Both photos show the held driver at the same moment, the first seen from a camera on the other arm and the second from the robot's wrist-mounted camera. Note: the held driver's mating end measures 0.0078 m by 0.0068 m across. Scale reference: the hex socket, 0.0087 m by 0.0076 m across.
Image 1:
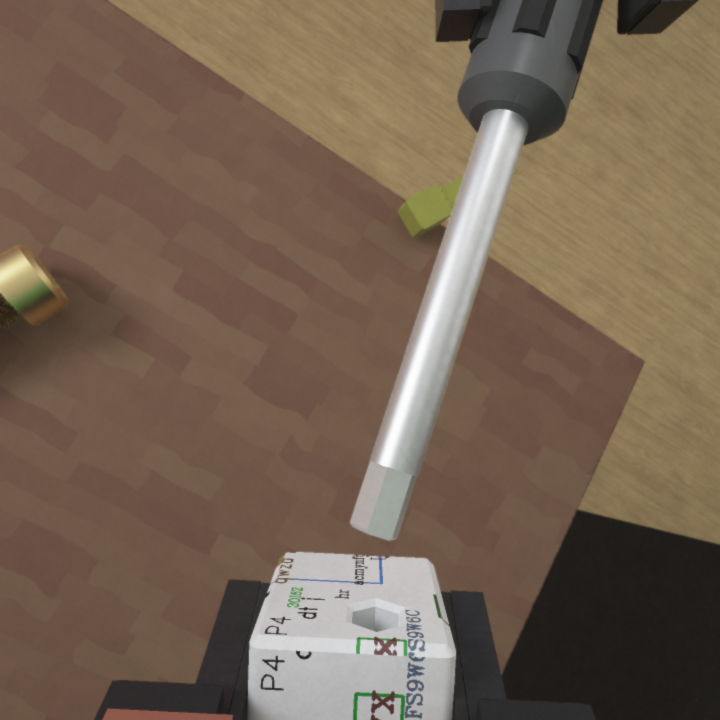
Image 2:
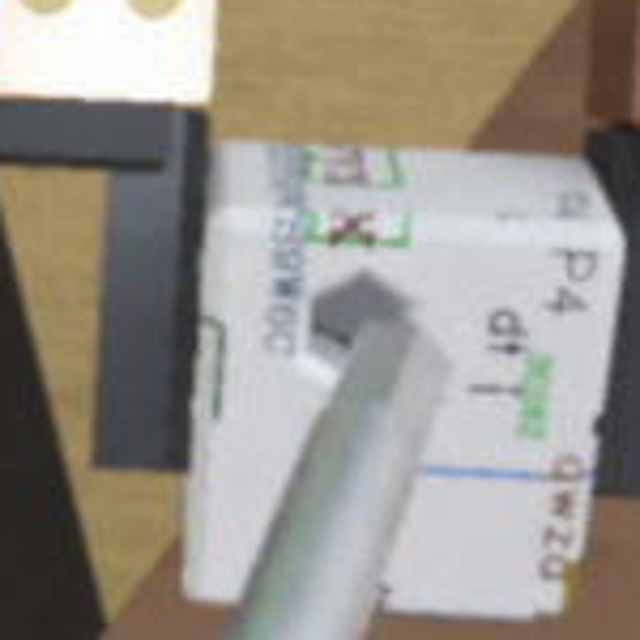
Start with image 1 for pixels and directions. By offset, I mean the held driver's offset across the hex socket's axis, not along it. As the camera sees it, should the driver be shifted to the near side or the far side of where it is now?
the far side

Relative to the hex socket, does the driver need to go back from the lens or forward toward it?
Back from the lens, 4.6 mm.

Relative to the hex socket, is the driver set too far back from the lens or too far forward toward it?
Too far forward toward the lens, 4.6 mm.

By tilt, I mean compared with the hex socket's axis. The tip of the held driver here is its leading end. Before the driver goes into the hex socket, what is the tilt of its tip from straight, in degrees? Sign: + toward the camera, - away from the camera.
+14°

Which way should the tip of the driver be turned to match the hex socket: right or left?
Right

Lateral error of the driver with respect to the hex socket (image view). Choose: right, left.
Left

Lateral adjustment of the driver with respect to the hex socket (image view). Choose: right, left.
Right

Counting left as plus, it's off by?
1.1 mm
